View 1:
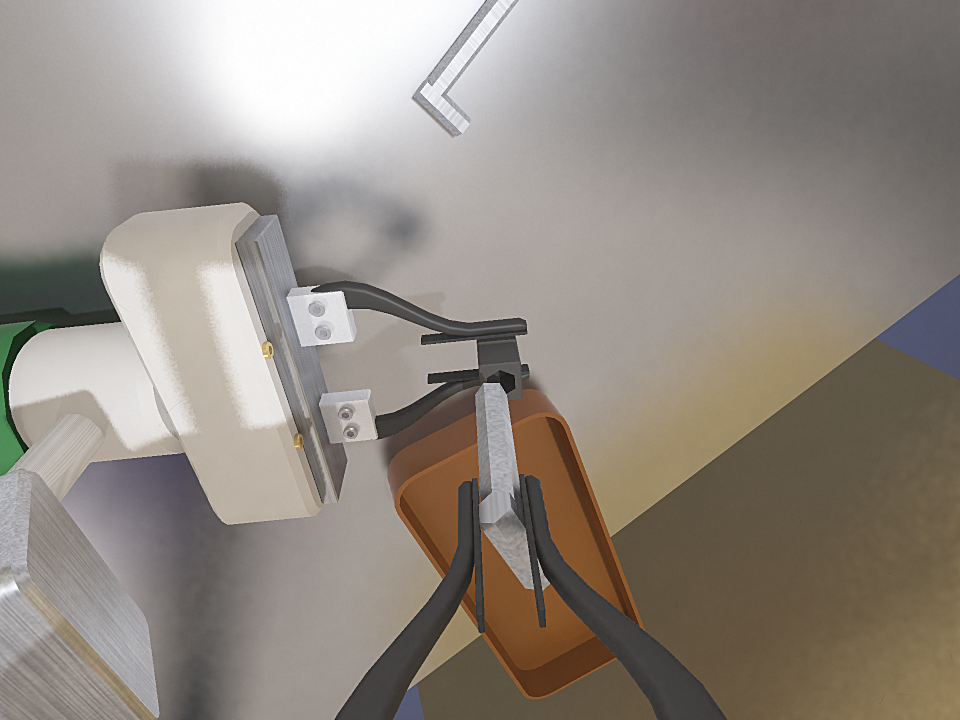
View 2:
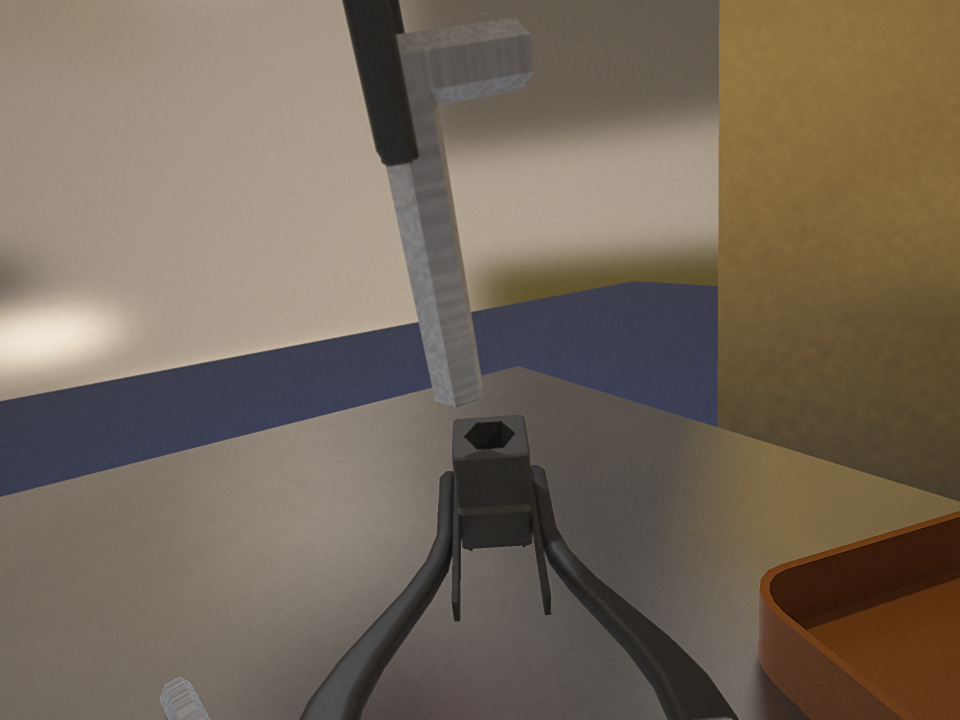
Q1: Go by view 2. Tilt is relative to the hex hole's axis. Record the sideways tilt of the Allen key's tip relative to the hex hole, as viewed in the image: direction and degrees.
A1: Right, 4.1°
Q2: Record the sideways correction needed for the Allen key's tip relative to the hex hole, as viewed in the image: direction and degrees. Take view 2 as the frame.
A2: Left, 4.1°
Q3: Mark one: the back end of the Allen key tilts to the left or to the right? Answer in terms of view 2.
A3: left
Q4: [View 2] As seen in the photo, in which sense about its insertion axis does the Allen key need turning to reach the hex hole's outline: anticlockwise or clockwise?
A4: clockwise
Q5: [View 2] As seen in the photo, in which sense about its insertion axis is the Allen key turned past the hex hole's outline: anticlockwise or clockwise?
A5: anticlockwise
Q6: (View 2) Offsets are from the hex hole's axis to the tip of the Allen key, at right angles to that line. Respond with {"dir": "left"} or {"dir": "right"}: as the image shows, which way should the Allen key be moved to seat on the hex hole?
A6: {"dir": "right"}
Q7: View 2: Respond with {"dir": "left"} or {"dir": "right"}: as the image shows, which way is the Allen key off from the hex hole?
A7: {"dir": "left"}
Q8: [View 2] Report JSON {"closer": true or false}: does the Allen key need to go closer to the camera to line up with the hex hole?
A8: {"closer": false}
